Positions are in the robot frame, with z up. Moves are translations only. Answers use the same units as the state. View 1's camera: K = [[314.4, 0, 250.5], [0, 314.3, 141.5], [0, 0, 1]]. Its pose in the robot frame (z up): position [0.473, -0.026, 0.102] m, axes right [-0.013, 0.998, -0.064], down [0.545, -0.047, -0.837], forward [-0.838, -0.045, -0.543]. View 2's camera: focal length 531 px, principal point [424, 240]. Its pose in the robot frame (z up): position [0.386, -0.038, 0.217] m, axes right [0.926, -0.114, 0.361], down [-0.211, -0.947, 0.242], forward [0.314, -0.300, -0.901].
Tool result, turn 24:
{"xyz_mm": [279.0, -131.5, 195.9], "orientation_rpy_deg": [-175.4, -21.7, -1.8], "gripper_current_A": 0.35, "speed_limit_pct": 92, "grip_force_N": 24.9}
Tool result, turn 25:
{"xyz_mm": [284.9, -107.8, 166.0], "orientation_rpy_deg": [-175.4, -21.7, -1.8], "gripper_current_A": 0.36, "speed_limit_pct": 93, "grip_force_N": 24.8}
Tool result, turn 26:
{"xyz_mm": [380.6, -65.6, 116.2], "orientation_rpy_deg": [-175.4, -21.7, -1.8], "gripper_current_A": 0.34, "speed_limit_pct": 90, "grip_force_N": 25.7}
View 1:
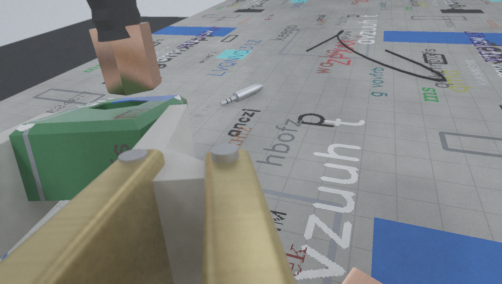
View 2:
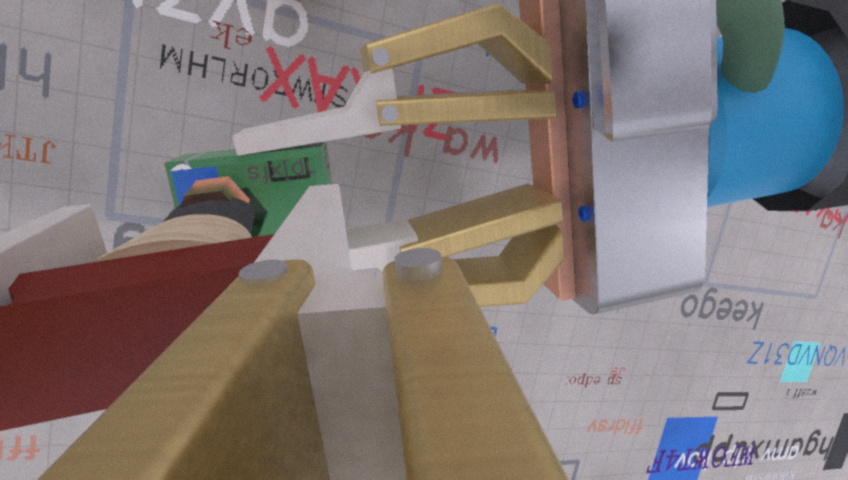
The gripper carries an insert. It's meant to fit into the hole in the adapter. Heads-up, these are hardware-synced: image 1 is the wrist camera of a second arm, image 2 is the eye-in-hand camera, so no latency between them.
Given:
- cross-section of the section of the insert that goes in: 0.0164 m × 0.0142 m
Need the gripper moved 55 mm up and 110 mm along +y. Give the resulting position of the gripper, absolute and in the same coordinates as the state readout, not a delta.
[380.6, 44.4, 171.2]
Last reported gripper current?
0.34 A
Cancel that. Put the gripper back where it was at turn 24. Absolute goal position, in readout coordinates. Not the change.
[279.0, -131.5, 195.9]
